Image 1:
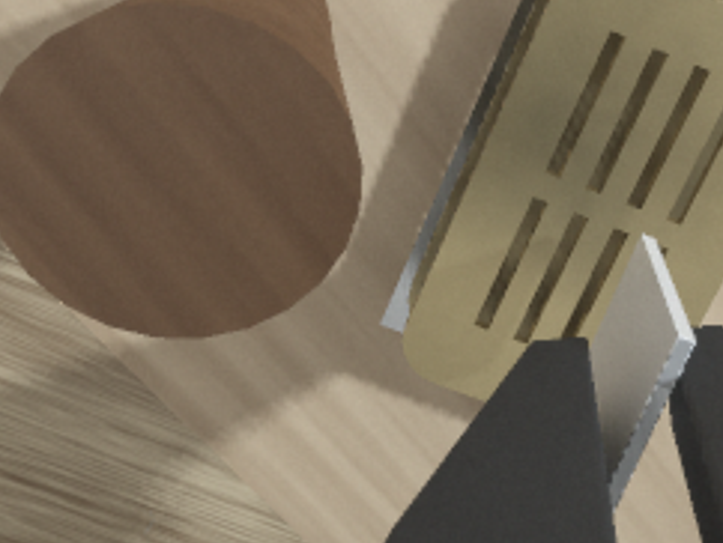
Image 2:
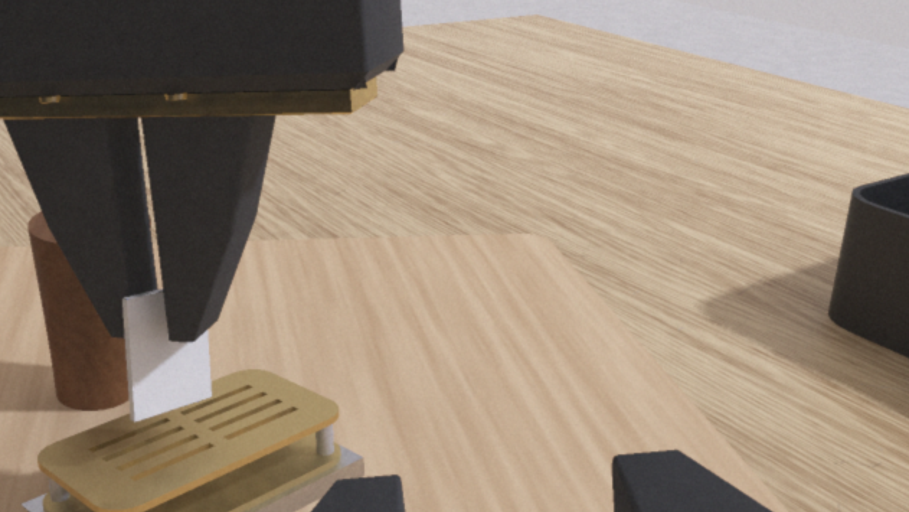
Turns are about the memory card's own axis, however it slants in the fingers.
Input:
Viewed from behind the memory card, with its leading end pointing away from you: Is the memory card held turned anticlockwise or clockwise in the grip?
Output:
clockwise

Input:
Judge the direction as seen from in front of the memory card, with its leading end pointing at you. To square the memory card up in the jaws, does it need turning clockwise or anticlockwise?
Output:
clockwise

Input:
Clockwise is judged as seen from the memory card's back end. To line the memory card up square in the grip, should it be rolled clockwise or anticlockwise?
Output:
anticlockwise
